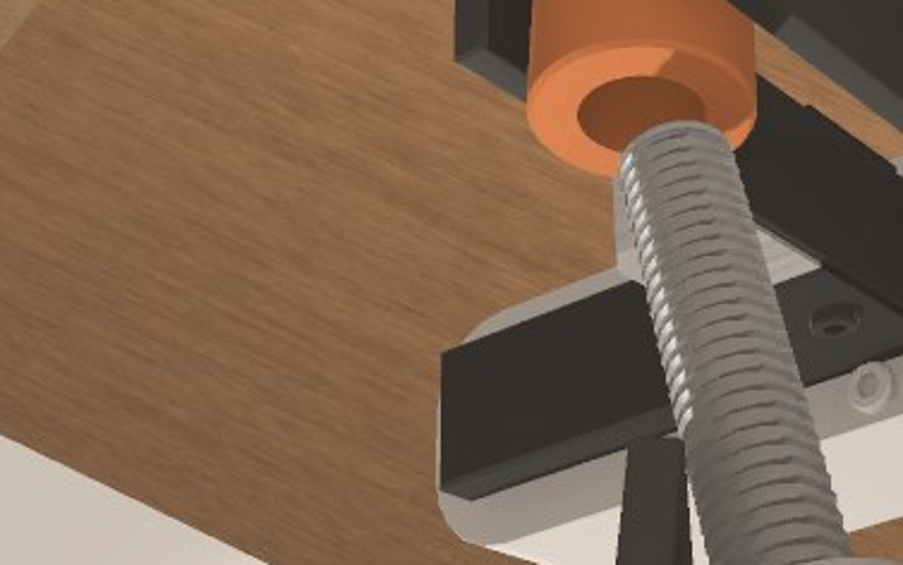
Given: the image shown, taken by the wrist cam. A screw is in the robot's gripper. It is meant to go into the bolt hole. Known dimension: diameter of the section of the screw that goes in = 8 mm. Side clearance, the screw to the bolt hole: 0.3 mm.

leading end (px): (674, 159)
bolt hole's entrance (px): (642, 116)
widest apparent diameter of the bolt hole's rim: 130 px
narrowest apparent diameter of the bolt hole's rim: 78 px
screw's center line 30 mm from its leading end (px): (777, 547)
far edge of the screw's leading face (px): (675, 197)
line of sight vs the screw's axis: 48°
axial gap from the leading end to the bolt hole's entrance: 2.5 mm
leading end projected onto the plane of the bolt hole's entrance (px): (674, 129)
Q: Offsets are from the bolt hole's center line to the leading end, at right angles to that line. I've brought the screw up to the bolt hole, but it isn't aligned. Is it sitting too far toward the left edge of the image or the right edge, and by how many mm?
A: The right edge, 2.2 mm
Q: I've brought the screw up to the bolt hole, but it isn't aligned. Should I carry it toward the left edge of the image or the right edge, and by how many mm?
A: The left edge, 2.2 mm
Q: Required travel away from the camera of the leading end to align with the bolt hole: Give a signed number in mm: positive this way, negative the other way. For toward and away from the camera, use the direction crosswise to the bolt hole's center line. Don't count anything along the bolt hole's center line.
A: -1.5
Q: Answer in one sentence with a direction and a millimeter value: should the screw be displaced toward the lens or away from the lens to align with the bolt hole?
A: It should be displaced 1.5 mm toward the lens.
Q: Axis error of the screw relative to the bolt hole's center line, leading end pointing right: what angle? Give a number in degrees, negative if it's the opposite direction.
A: -11
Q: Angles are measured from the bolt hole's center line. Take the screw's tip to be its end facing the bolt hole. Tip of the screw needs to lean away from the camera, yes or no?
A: No
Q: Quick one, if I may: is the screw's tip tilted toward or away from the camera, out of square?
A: Away
